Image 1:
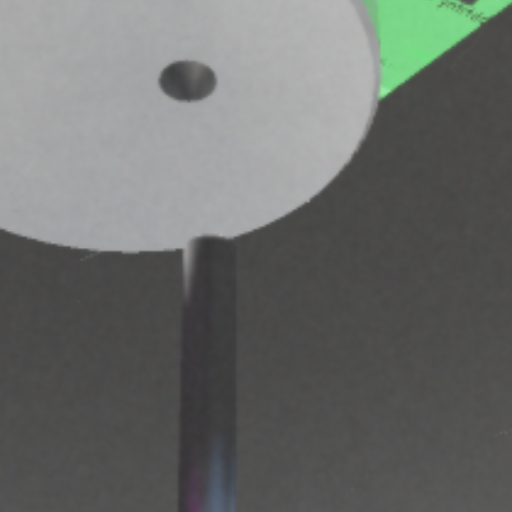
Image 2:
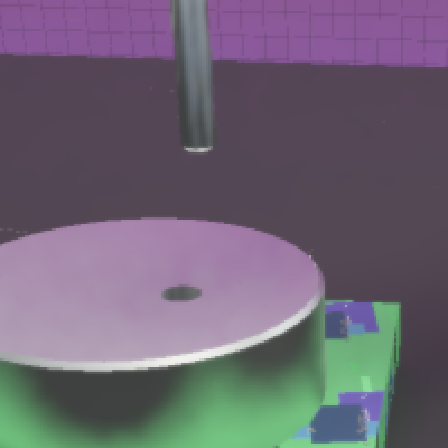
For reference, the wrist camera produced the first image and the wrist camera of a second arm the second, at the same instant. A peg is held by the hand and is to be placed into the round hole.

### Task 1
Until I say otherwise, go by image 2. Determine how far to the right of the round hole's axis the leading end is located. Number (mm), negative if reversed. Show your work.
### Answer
Leading end at (199, 148), round hole at (181, 293)
Gap along the axis ≈ 35.7 mm
Pushed straight in, it lands at (208, 294)
Its miss has a component of 26.7 px to the right
Scale that way ≈ 4.17 px/mm
Offset = 26.7 / 4.17 = 6.4 mm
Answer: 6.4

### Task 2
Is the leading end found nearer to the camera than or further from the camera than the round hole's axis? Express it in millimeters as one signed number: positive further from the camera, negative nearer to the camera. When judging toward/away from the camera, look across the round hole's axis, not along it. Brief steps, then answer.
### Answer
Image 2: leading end at (199, 148), round hole at (181, 293)
Image 1: leading end at (210, 243), round hole at (187, 81)
Let g be the gap along the axis, d the offset away from image 2's camera, and s the offset to the right in image 2
s ≈ 6.4 mm
In image 2 it looks 32.4 mm out along the axis: 0.93 g + 0.38 d = 32.4
In image 1 it looks 4.0 mm across the axis (right is positive): -0.93 d + 0.38 s = 4.0
Solving: g = 35.5 mm, d = -1.7 mm
Answer: -1.7
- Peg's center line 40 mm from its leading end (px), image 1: (207, 489)
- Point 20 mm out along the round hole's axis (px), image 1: (185, 178)
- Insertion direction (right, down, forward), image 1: [0.02, -0.93, 0.36]
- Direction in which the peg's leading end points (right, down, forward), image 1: [0.02, -0.94, 0.35]
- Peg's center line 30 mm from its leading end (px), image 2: (189, 10)
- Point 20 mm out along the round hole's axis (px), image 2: (175, 214)
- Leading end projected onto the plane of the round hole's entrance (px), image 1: (212, 59)
